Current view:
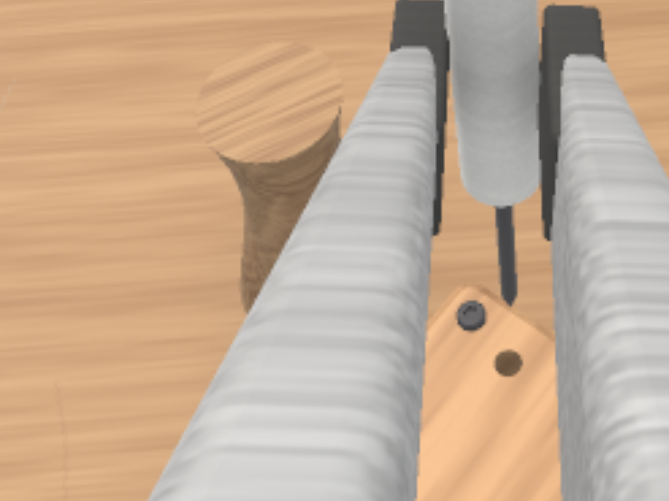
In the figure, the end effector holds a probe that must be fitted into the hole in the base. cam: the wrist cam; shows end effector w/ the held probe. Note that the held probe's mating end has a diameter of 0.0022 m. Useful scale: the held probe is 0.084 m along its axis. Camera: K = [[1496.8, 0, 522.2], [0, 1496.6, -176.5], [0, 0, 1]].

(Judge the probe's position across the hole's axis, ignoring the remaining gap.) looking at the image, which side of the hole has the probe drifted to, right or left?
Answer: right
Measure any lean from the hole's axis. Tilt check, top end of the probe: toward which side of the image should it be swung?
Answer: Left
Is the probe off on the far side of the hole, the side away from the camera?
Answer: No
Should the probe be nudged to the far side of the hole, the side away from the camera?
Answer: Yes
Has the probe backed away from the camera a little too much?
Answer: No
